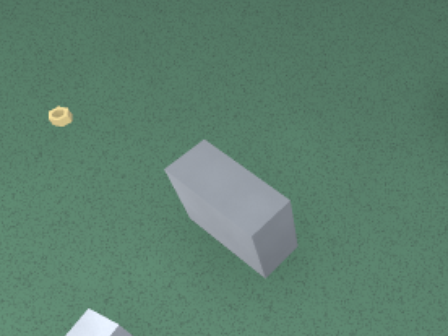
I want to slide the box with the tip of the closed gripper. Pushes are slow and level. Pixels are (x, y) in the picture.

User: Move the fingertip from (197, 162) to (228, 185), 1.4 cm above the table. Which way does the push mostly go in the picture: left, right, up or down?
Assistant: right

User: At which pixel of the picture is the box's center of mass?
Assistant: (235, 210)

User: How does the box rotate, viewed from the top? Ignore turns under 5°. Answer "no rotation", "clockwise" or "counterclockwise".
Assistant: clockwise
